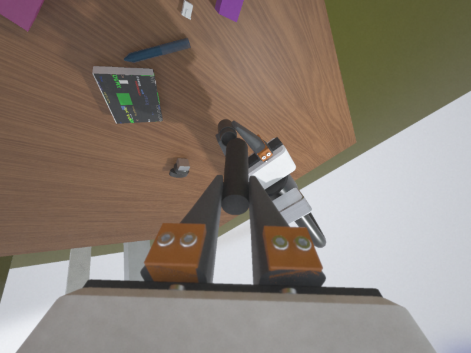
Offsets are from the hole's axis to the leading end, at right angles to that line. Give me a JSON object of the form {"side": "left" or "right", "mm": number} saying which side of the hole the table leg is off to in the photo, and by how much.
{"side": "right", "mm": 7.5}

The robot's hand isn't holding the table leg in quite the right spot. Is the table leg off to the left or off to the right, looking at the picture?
It's off to the right.

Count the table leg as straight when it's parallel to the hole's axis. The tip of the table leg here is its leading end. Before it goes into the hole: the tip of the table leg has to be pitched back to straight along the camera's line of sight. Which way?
Toward the lens

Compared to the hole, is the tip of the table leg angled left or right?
Right.

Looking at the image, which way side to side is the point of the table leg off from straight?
Right

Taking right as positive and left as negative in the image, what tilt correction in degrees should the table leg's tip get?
-8.3°

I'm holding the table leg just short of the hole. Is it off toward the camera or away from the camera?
It's off away from the camera.
